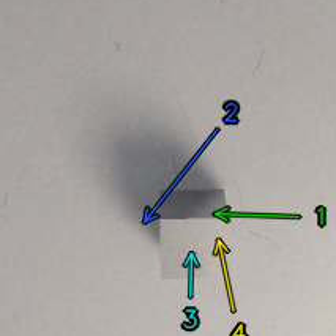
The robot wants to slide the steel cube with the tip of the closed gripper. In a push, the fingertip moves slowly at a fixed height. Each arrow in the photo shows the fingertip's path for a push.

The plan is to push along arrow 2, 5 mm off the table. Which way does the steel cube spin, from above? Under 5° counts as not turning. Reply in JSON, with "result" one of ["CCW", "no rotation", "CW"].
{"result": "CCW"}

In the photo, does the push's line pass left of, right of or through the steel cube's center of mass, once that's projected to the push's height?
Left of it

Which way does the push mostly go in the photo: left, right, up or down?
down
